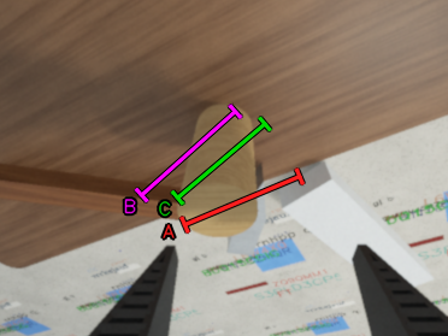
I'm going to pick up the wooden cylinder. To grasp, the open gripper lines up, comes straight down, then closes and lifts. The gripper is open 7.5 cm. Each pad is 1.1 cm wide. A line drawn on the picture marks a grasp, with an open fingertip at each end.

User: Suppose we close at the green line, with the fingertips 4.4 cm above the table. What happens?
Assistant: It's held firmly, and lifts cleanly.
